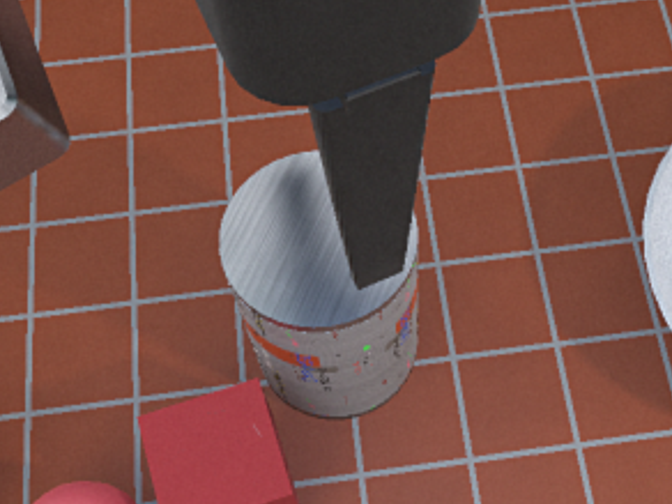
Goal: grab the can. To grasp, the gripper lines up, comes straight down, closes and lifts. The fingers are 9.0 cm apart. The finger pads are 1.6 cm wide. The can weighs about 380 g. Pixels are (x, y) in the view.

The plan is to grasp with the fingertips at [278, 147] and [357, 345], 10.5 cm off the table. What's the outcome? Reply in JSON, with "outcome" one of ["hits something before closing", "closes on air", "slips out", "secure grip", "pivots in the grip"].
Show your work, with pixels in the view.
Way in: clear.
The fingers overlap it by 0.5 cm from their tips.
Width at the pads: 7.3 cm
Once gripped, the pads press on it head-on.
Weight: about 380 g
Center of mass: [329, 295], 0.2 cm horizontally from the middle of where it's gripped
The pads can hold that.
Answer: {"outcome": "secure grip"}
